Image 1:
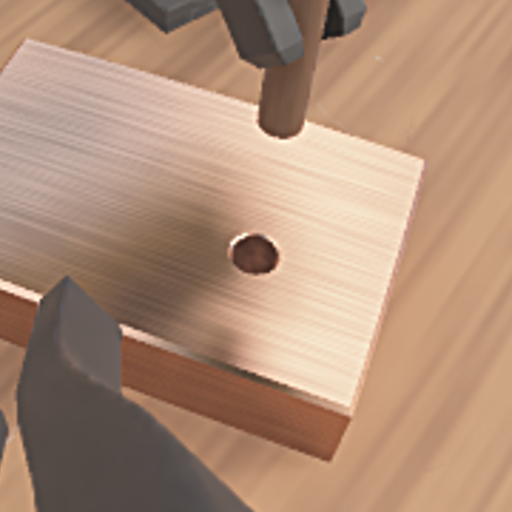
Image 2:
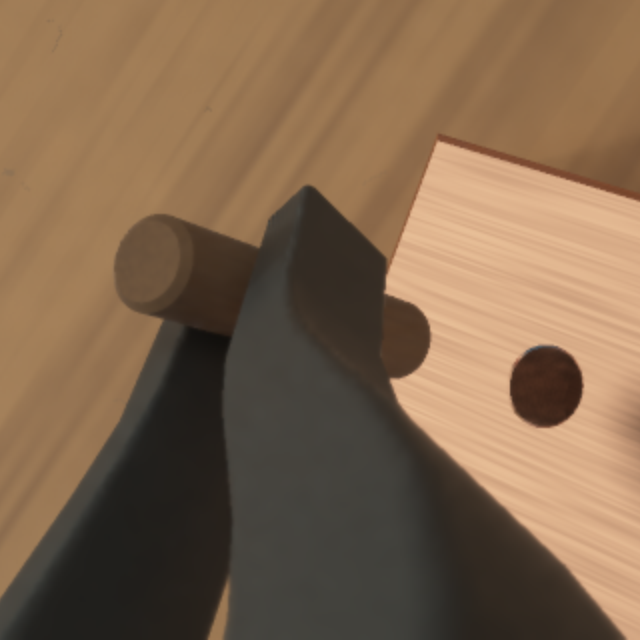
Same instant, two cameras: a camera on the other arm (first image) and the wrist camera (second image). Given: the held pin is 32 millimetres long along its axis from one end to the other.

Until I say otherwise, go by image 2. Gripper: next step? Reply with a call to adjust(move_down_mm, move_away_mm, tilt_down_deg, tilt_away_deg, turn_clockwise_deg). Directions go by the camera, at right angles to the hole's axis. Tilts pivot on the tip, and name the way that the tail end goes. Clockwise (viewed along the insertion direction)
adjust(0.0, 0.0, 0, 0, 0)
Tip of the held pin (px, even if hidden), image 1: (279, 124)
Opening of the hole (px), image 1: (254, 253)
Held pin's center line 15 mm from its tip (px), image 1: (294, 40)
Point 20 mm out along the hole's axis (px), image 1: (271, 169)
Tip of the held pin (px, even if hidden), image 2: (399, 340)
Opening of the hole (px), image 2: (544, 386)
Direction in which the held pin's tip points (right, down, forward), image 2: [0.51, 0.27, 0.82]
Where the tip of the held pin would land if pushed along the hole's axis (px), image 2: (544, 386)
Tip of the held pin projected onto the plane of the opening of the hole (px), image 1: (254, 253)

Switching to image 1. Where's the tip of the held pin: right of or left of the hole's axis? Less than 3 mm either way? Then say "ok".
ok
